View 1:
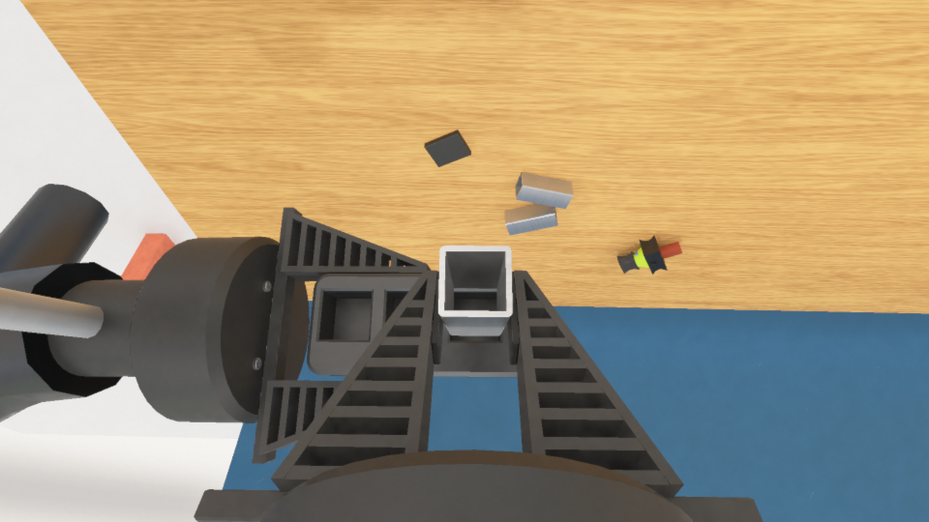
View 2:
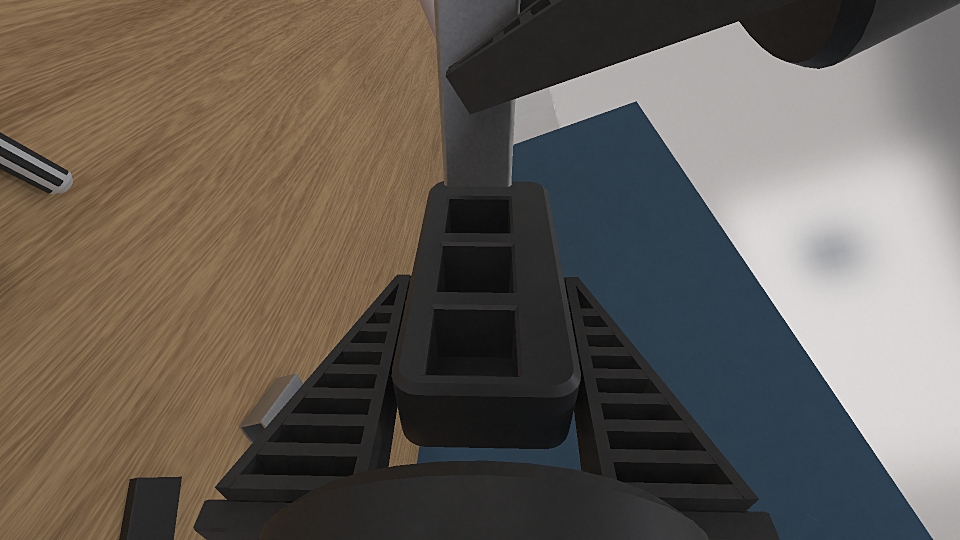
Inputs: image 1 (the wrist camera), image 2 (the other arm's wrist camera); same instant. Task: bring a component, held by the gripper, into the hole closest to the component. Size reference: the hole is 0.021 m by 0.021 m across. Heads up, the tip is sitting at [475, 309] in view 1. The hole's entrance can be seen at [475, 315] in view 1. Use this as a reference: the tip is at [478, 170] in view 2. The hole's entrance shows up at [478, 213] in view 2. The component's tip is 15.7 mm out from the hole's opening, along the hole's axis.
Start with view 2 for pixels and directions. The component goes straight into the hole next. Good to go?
Yes. It's lined up and straight, so guide it straight in.
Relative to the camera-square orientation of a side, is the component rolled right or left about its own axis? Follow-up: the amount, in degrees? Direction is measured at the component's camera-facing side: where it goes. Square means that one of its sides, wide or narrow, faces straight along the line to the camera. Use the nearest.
1° left
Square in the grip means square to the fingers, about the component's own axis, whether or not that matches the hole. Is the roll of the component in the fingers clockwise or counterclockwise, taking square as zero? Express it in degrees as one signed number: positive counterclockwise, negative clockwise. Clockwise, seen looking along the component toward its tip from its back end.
0
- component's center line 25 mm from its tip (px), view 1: [475, 297]
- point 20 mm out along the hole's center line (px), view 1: [475, 307]
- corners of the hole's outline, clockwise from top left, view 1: [450, 290], [500, 291], [500, 340], [449, 340]
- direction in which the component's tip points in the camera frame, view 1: [0.02, 0.26, 0.96]
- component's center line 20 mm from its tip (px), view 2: [478, 106]
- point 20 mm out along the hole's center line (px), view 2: [478, 157]
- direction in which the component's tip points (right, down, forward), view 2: [0.00, 0.77, 0.64]
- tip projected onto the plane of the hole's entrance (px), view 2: [478, 213]
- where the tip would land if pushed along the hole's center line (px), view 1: [475, 315]
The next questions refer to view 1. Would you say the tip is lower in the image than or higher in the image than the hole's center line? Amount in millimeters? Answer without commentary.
0 mm
